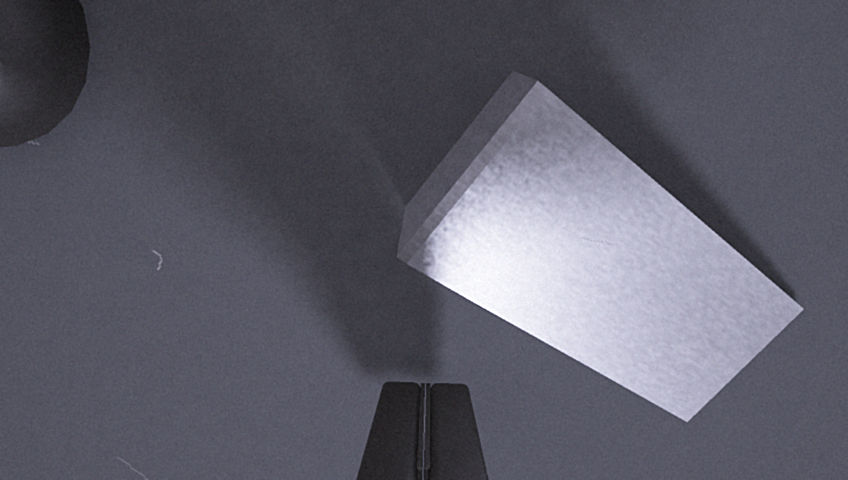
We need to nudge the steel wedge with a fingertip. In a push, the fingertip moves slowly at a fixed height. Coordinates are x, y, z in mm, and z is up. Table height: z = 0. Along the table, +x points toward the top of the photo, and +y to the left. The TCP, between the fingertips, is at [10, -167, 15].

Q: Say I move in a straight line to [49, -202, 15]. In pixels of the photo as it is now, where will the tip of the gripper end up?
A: [620, 236]

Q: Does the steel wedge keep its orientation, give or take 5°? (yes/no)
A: no

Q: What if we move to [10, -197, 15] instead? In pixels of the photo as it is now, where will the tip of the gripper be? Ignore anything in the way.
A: [575, 428]

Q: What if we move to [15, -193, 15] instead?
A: [556, 405]

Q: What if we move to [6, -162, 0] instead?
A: [402, 406]
